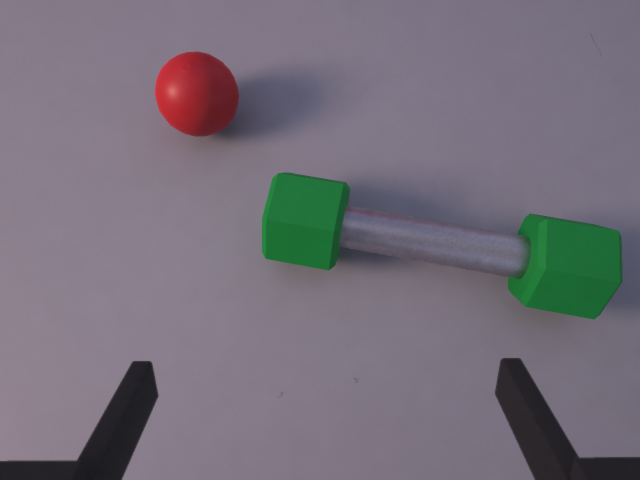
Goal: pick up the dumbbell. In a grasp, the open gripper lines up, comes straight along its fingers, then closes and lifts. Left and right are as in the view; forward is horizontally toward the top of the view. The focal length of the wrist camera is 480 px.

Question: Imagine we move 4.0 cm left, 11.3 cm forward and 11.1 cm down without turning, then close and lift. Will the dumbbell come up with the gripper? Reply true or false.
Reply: false

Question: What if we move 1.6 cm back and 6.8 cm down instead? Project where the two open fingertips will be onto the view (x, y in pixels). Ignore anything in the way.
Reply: [211, 437] and [441, 435]

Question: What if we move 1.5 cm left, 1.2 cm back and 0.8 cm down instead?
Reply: [102, 428] and [433, 425]

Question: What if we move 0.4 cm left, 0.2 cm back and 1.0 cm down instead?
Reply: [150, 389] and [469, 387]
